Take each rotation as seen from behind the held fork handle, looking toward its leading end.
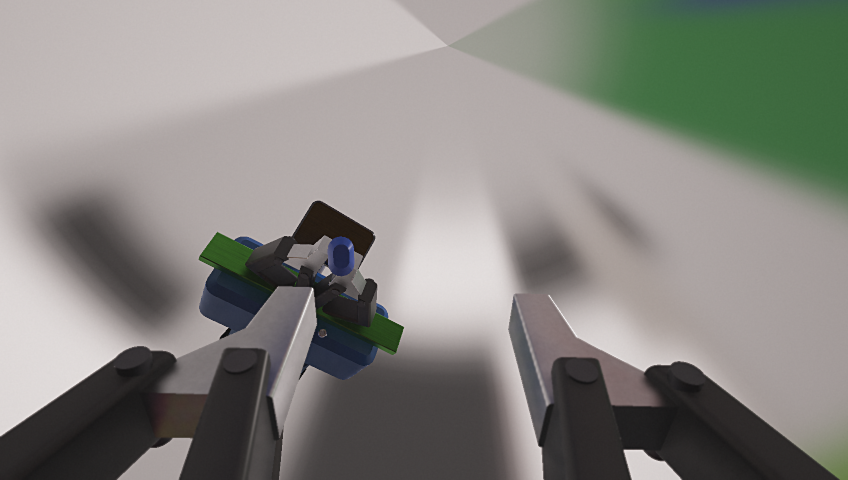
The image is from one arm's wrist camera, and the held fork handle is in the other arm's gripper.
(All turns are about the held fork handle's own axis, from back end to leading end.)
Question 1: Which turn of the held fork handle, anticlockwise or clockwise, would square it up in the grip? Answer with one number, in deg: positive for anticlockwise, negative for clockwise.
31

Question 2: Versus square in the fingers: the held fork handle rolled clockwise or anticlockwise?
Clockwise
